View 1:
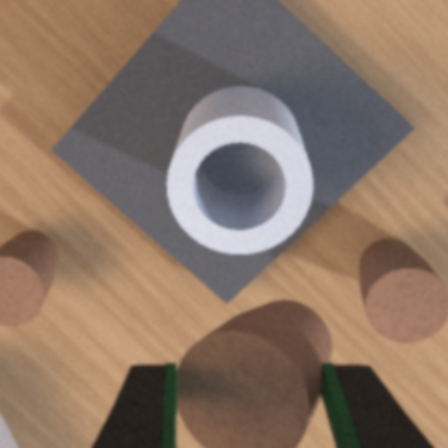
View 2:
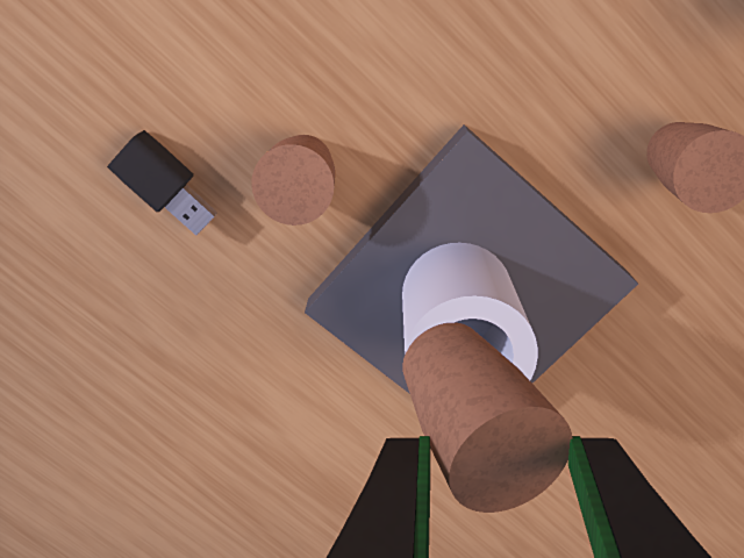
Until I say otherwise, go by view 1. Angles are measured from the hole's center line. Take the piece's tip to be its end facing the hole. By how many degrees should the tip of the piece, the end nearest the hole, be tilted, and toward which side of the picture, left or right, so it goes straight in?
17.2° to the left
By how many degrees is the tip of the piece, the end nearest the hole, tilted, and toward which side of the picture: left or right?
17.2° to the right
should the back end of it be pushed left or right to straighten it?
right
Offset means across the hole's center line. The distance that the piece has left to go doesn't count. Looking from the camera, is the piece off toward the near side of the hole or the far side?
Far side
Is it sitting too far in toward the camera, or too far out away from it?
Too far out away from it
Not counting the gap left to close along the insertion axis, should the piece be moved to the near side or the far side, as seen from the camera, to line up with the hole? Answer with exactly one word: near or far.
near
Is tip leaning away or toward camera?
away
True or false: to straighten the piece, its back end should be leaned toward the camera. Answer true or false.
false
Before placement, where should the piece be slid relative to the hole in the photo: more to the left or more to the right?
It should be slid more to the left.
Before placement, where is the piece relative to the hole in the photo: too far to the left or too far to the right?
It's too far to the right.
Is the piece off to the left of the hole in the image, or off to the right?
It's off to the right.
